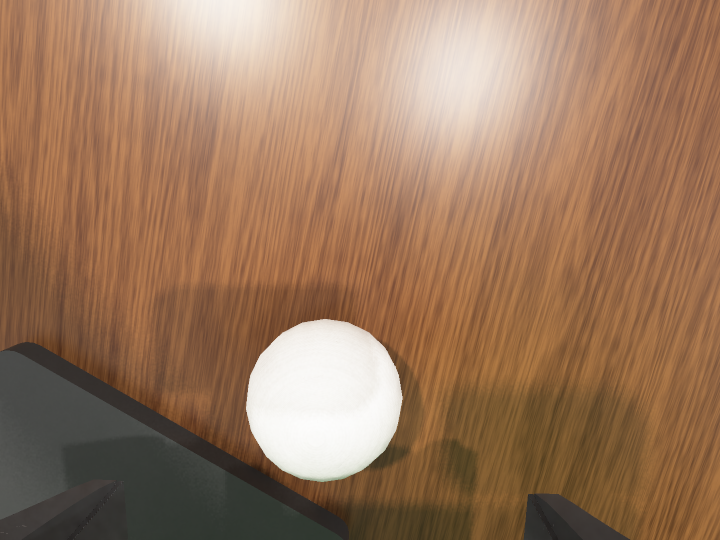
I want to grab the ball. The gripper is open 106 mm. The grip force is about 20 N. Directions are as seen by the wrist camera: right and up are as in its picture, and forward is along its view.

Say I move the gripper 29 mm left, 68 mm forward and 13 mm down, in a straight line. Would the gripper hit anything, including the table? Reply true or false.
true

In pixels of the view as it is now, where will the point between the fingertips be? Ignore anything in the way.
(269, 455)

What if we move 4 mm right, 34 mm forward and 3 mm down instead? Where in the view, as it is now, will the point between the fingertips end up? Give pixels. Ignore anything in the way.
(343, 468)

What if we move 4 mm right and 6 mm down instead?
(337, 538)

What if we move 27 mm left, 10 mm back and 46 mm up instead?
(207, 348)
